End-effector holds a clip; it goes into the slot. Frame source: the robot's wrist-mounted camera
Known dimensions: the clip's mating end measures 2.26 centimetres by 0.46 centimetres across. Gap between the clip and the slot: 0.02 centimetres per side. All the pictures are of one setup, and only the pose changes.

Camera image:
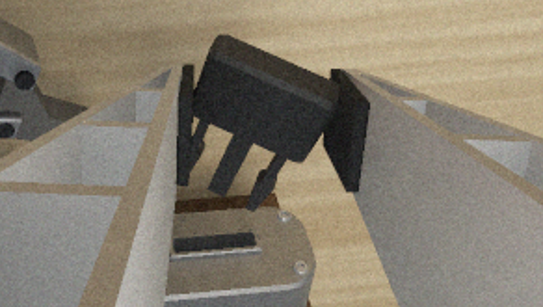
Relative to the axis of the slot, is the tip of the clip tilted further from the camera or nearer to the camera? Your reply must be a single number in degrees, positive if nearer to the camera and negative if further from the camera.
-10
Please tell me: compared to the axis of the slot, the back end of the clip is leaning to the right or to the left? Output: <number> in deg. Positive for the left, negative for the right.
-13
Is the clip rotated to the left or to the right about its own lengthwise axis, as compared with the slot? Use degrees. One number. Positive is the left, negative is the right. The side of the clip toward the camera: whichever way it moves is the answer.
+27
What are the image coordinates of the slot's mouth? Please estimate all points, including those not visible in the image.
(214, 242)
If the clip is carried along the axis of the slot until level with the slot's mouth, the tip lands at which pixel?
(213, 256)
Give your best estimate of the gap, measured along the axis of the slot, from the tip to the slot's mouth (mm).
26.9

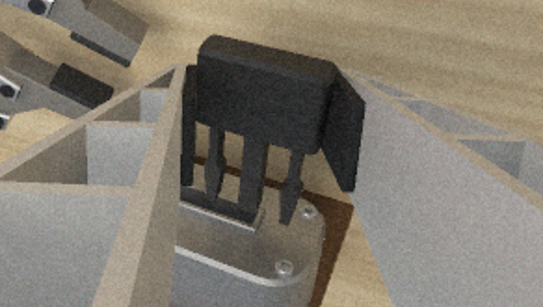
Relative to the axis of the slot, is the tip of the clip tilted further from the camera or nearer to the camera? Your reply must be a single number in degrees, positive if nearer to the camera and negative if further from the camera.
-1
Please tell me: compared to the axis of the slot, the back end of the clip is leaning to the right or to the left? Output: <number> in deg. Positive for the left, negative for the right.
-1
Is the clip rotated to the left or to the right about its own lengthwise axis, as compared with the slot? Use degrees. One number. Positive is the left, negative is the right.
-2
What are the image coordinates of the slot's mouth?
(211, 202)
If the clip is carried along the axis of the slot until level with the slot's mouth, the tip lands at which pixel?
(248, 216)
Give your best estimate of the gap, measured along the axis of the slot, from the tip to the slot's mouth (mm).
3.6

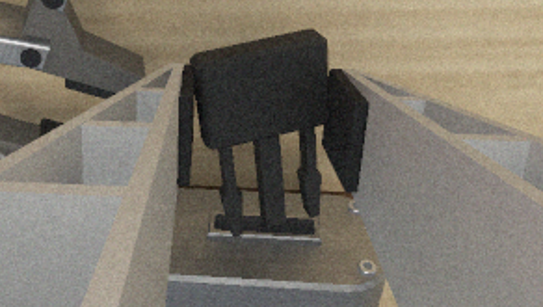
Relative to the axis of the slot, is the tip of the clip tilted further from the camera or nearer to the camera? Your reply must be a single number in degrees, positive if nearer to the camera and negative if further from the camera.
+8
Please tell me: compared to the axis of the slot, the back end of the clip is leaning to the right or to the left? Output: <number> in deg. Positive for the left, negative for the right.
+8
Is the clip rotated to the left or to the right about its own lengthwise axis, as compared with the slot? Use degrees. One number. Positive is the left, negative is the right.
-18
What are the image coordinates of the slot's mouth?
(264, 224)
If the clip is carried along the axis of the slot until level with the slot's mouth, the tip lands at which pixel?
(272, 229)
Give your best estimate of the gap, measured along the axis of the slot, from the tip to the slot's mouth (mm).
2.9

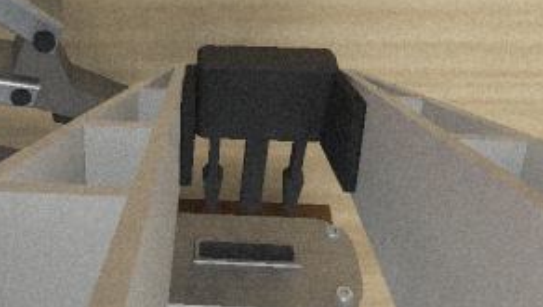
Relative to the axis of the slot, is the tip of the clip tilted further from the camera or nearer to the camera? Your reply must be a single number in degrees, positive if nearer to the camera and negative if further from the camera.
0
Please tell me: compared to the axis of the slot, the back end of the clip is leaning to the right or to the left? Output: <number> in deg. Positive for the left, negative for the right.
0
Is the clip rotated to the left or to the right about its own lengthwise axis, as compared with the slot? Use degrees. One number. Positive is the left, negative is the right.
0
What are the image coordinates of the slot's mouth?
(246, 251)
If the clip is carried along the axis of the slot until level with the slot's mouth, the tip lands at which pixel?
(245, 236)
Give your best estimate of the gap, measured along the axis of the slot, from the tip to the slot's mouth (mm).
11.3

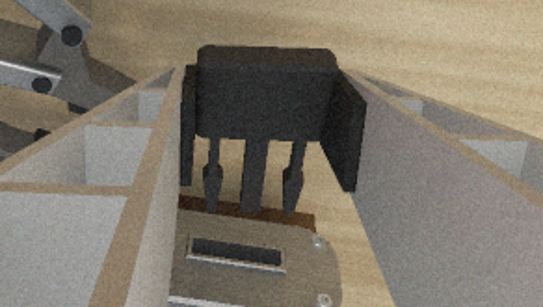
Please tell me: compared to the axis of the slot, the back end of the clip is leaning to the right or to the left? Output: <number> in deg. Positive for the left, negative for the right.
+6
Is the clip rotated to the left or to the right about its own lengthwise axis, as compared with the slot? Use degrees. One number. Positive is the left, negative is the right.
-3
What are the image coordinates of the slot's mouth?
(236, 251)
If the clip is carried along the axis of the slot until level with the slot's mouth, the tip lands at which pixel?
(236, 252)
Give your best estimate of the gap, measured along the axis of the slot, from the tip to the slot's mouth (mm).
18.1

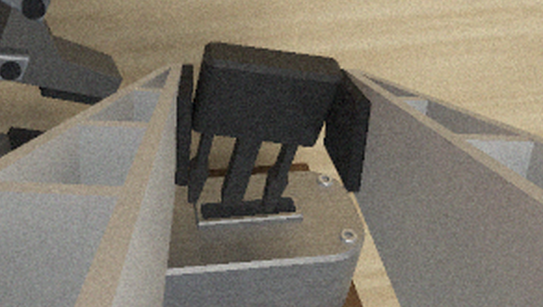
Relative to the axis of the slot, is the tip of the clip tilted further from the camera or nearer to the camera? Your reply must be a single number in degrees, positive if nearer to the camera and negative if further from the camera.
-2
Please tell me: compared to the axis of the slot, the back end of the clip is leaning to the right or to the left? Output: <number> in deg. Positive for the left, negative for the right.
-8
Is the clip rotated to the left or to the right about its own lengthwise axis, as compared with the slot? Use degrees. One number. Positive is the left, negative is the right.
+8
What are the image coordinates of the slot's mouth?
(248, 207)
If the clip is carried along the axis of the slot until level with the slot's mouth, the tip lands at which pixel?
(229, 211)
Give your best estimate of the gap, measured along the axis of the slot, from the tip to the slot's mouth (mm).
3.8

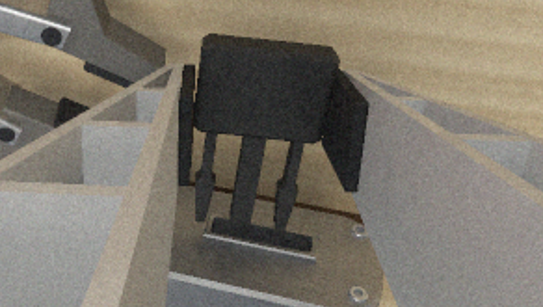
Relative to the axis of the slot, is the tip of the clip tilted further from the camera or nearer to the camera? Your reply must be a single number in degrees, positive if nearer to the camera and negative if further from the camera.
+10
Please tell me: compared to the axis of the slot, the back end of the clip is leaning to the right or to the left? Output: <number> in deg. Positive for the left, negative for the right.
-2
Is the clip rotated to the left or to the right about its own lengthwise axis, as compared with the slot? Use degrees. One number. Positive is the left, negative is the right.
-11
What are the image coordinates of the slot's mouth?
(261, 234)
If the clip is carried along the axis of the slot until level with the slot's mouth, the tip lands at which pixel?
(238, 229)
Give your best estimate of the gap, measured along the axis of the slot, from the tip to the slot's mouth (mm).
3.0

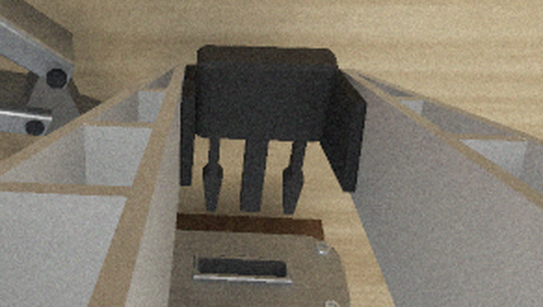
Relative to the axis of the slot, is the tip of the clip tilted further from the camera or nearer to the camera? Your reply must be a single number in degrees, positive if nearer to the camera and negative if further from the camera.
0
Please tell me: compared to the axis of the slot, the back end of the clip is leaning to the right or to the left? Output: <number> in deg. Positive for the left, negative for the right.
0
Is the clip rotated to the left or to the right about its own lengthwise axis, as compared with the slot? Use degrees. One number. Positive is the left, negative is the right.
0
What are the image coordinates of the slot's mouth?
(242, 267)
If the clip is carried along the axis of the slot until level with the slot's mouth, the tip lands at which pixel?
(242, 267)
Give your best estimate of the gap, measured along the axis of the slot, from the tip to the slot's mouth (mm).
23.6
